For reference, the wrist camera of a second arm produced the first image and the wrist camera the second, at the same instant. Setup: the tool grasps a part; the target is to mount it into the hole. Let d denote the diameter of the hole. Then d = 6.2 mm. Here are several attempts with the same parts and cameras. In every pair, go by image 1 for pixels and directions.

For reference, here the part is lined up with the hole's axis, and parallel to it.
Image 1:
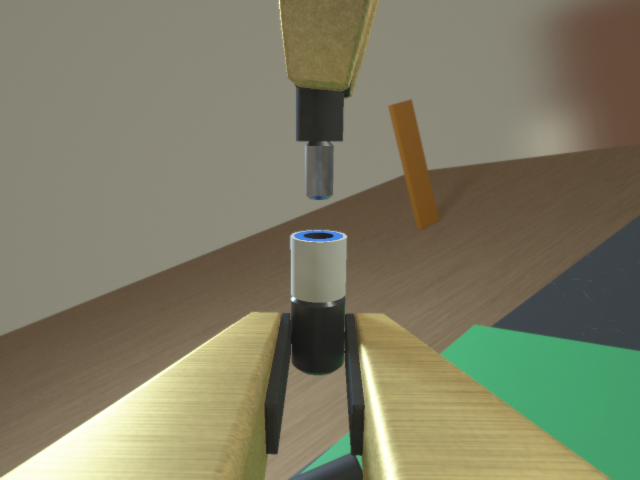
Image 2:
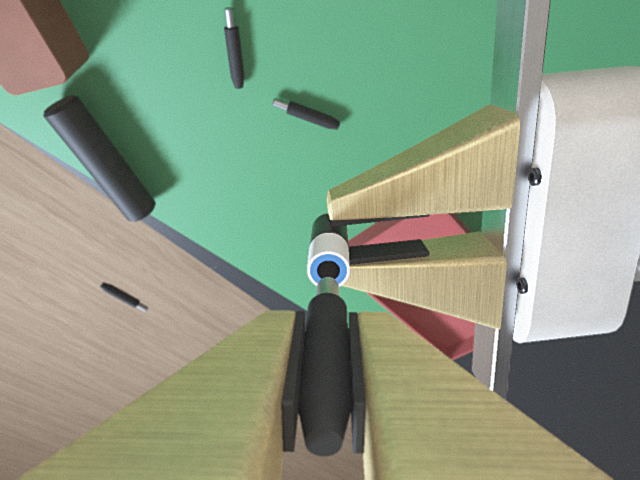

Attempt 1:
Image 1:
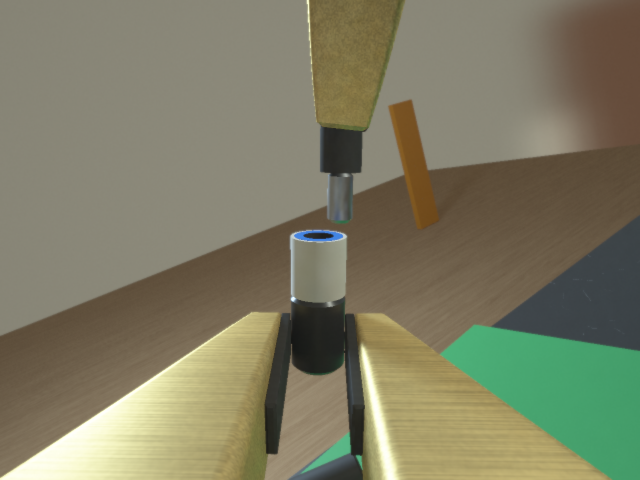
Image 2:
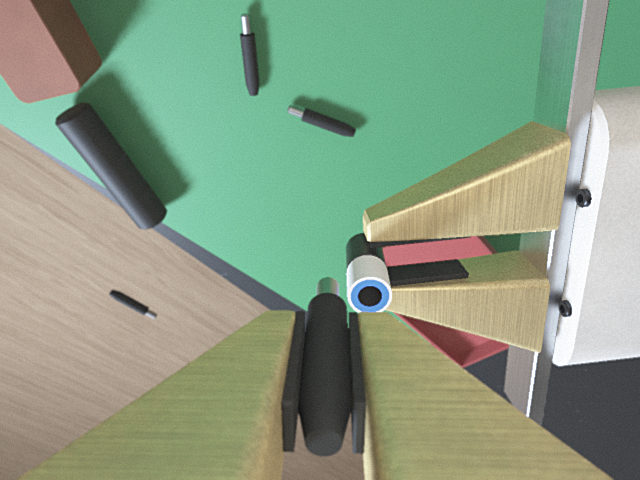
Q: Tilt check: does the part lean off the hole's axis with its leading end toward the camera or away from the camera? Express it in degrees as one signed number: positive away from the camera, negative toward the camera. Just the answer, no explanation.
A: 0.0
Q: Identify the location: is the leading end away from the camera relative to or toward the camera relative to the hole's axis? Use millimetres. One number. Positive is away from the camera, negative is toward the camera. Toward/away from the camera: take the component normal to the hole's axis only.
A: 10.3
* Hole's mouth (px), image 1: (318, 235)
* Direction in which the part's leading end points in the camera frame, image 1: [-0.01, 0.97, 0.22]
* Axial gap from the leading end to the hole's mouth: 0.9 mm

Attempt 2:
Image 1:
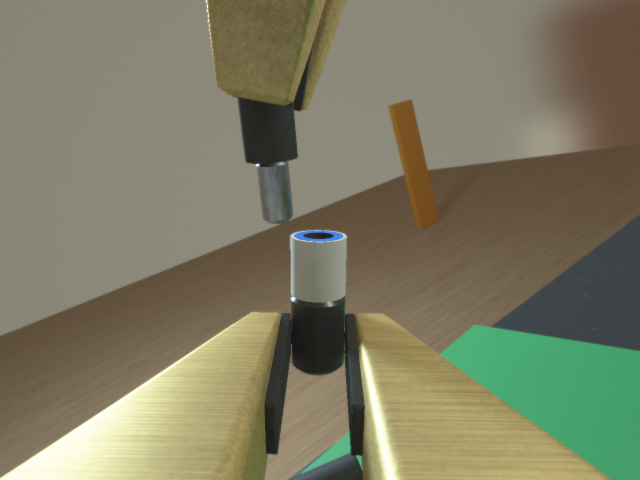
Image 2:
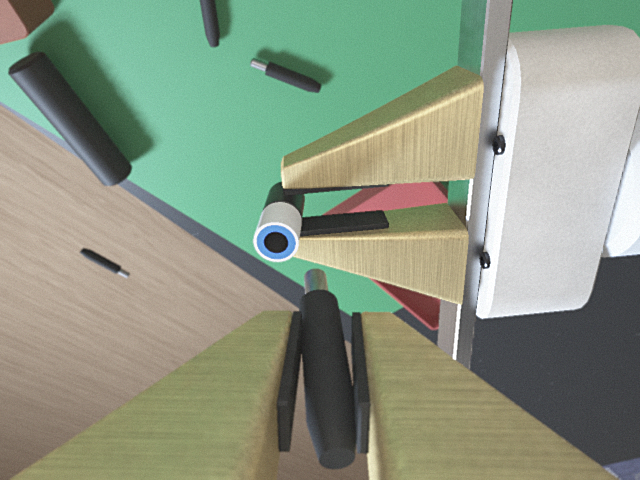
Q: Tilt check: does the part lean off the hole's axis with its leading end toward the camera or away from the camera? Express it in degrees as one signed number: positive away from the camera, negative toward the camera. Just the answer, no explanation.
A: 6.0
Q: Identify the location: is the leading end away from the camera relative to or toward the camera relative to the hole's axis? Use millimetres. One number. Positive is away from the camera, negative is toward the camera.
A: -8.9
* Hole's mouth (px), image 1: (318, 235)
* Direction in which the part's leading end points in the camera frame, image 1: [0.07, 0.94, 0.33]
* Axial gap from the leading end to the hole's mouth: 4.7 mm

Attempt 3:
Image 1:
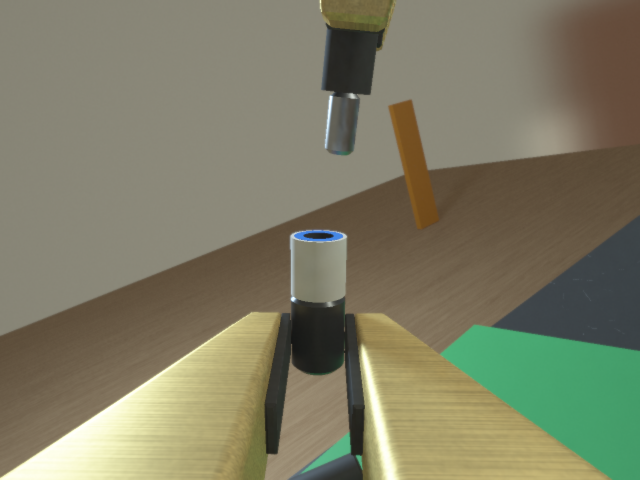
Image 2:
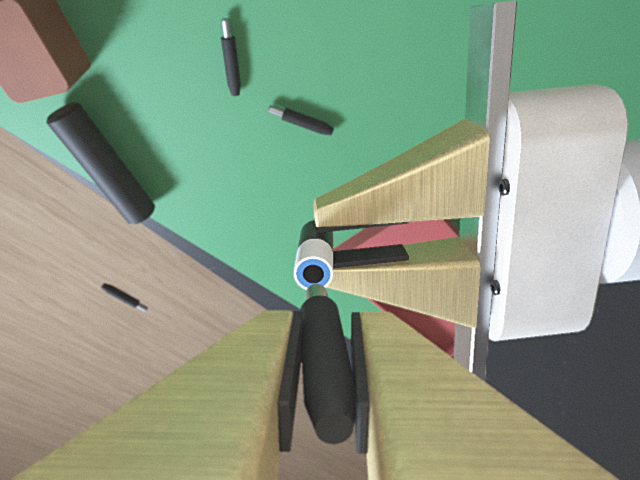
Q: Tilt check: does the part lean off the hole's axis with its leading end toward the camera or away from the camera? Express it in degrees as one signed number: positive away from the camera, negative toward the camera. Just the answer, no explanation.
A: 5.9
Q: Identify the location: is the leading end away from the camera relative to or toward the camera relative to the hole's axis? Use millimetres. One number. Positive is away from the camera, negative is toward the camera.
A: -1.8
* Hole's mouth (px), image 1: (318, 235)
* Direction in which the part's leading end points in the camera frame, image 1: [-0.10, 0.94, 0.32]
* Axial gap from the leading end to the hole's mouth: 16.3 mm
